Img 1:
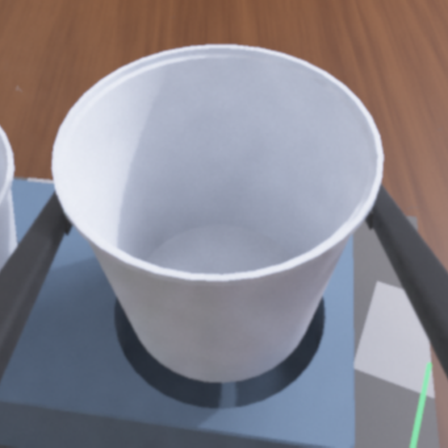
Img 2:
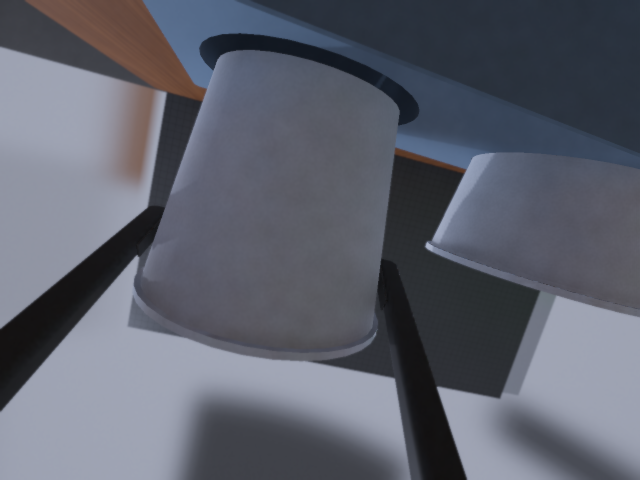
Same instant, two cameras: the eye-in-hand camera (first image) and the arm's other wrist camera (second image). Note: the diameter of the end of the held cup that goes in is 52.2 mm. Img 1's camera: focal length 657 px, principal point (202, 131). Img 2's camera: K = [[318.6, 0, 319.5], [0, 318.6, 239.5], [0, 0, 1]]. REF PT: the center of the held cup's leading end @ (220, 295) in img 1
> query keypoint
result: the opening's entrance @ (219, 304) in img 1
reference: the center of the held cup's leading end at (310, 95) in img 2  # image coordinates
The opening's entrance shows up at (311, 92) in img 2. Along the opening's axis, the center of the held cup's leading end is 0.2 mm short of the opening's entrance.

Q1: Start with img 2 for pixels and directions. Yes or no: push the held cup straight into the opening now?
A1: No. Shift the held cup 2.9 mm towards the camera. Then guide it straight in.
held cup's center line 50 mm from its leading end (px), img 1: (217, 177)
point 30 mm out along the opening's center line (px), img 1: (217, 239)
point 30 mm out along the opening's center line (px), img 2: (287, 197)
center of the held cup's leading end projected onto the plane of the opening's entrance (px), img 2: (310, 94)
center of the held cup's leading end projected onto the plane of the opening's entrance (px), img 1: (220, 295)
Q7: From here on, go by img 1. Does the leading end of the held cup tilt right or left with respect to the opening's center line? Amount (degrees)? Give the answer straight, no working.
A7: 0°
